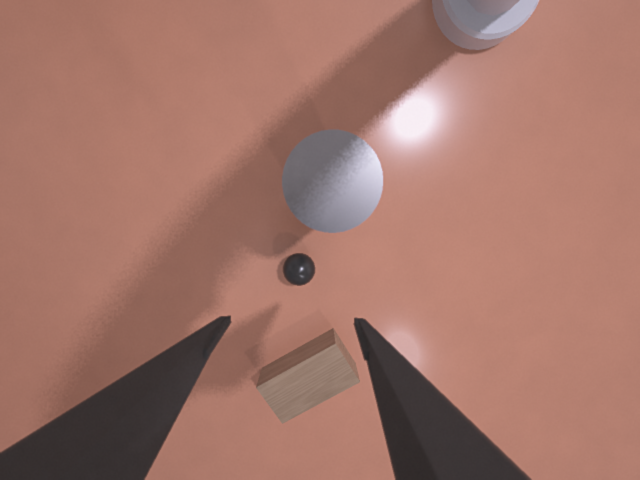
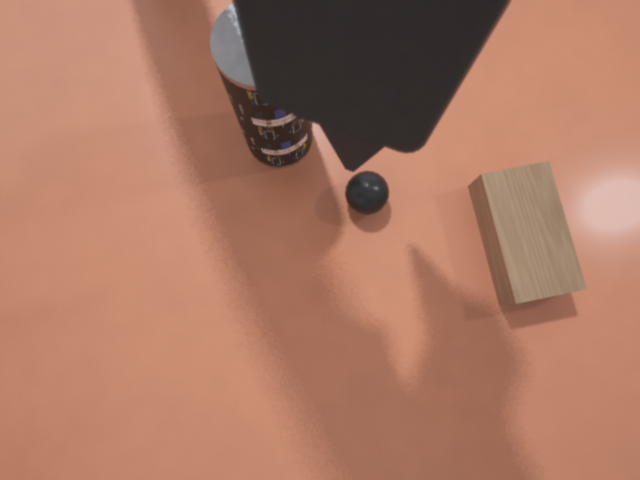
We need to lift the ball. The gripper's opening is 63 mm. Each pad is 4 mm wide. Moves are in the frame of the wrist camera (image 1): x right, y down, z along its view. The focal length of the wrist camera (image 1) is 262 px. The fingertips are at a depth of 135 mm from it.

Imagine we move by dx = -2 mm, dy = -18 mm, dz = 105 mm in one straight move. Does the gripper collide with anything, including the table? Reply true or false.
false

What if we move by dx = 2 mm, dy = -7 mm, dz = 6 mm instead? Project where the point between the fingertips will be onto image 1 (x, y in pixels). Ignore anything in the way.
(297, 302)

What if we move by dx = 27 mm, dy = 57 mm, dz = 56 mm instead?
(337, 374)
